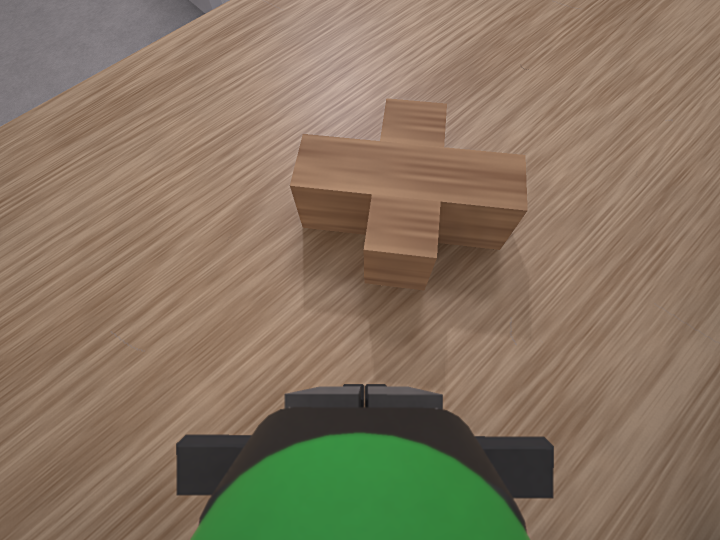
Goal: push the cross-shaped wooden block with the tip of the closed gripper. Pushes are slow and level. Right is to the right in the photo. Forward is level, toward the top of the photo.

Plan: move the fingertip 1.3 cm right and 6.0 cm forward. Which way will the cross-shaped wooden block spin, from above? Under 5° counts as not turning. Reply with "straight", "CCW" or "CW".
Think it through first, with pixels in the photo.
The push goes from (364, 393) to (394, 250).
In the photo, it goes mostly up.
The center of mass is at (405, 194). Projected to the push's height, it's at (404, 201).
The push's line passes through the center of mass.
Pushing up, through the center of mass, slides it with almost no turn.
Answer: straight

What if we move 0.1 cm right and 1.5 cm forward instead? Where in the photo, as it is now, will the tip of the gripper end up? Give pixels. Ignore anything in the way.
(366, 354)

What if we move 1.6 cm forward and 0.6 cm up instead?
(364, 346)

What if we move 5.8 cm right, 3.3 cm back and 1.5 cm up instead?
(554, 501)
